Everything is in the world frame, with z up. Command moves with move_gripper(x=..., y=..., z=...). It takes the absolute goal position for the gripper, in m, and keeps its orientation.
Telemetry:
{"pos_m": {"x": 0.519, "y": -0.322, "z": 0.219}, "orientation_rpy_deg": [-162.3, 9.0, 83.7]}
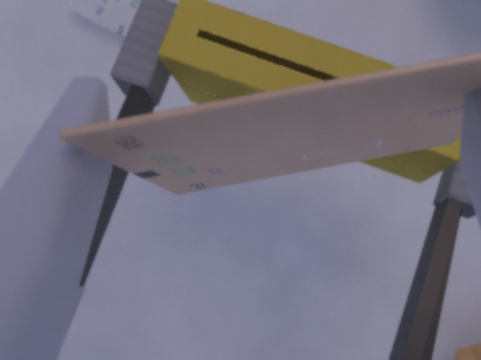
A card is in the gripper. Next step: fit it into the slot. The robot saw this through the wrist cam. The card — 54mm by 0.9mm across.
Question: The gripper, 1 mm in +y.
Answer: move_gripper(x=0.519, y=-0.321, z=0.219)
